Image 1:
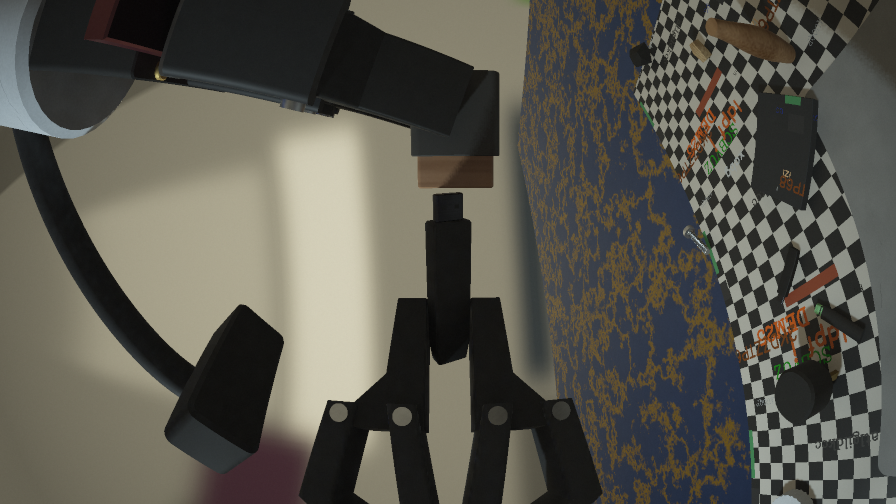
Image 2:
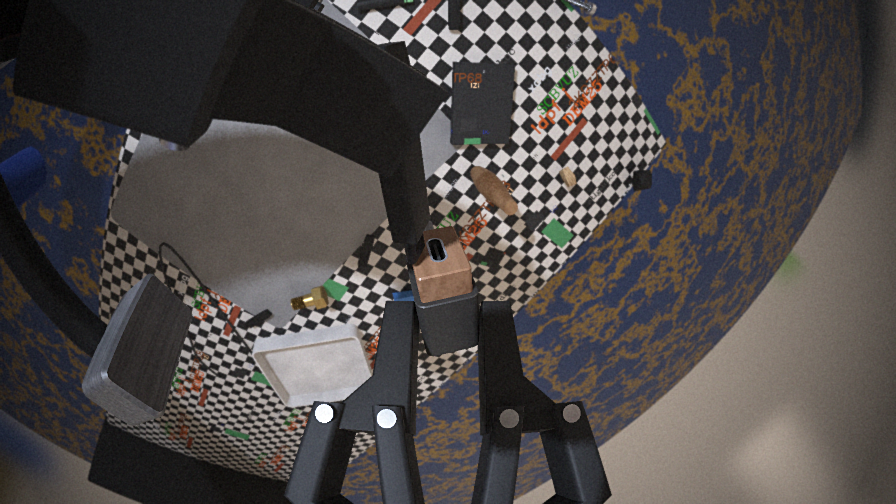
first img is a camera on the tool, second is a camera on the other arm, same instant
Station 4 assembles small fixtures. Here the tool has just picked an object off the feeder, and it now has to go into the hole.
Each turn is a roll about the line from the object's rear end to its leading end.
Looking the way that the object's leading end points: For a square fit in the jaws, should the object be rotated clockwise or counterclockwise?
counterclockwise
